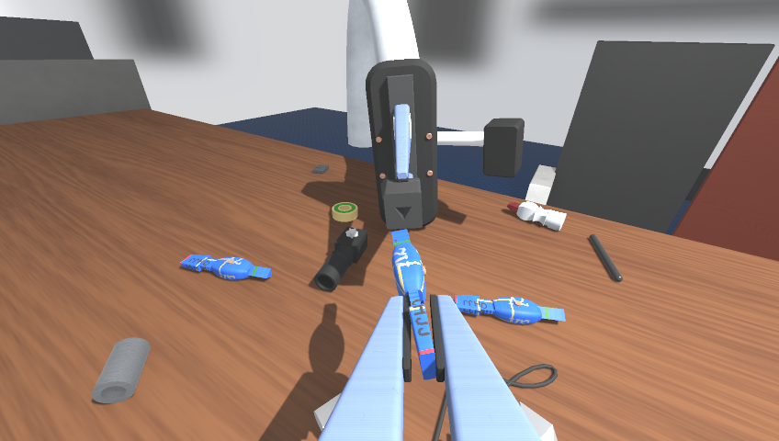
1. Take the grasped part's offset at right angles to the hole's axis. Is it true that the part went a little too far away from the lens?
Yes

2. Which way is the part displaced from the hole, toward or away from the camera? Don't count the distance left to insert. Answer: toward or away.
away

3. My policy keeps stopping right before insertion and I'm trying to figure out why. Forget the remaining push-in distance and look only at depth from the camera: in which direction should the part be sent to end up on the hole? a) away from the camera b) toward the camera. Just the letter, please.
b

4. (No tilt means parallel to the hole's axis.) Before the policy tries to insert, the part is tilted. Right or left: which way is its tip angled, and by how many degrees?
Left, 8 degrees

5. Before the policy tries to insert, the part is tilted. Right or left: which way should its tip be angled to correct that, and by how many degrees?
Right, 8 degrees

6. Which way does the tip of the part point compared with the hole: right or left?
Left

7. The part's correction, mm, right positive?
1 mm

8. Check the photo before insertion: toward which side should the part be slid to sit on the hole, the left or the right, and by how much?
The right, 1 mm

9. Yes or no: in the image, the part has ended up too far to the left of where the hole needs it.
Yes
